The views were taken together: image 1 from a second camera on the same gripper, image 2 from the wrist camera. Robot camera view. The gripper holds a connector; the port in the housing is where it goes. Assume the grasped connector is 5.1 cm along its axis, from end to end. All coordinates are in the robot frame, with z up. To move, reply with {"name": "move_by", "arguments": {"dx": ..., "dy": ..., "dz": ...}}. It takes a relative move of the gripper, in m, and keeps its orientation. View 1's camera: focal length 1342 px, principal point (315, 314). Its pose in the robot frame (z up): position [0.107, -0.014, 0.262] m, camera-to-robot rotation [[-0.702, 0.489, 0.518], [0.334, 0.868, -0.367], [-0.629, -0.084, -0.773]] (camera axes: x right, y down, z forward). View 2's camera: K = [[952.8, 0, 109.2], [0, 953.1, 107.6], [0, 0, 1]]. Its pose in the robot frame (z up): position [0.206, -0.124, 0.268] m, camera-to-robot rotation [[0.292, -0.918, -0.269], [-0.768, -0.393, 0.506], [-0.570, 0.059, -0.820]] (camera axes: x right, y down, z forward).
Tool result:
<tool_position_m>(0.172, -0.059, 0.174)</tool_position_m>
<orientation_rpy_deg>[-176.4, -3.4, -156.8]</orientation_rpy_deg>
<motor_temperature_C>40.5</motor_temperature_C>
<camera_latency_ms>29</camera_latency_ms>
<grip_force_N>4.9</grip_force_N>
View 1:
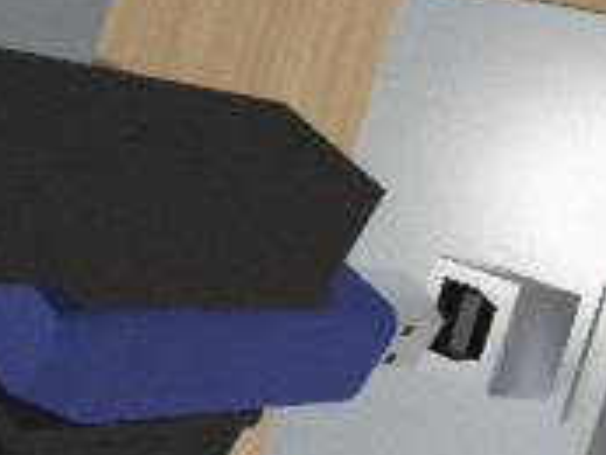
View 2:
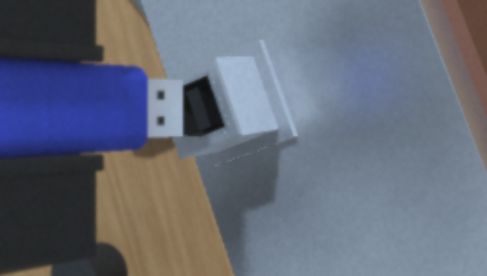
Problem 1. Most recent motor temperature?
40.5 C
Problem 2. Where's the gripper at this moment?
(0.172, -0.059, 0.174)
